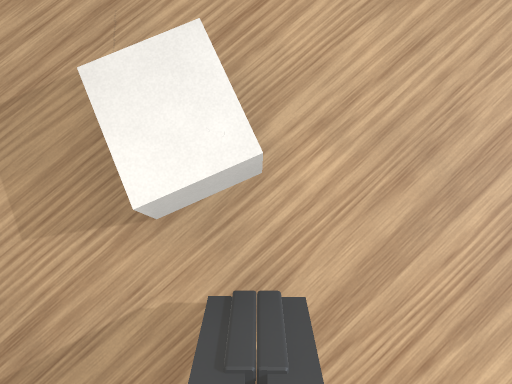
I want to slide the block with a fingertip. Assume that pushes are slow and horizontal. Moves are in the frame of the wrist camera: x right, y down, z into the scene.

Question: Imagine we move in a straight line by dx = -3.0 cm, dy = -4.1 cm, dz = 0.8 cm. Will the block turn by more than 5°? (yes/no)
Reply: yes

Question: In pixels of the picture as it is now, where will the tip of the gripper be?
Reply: [164, 179]

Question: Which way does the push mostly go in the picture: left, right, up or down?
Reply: up
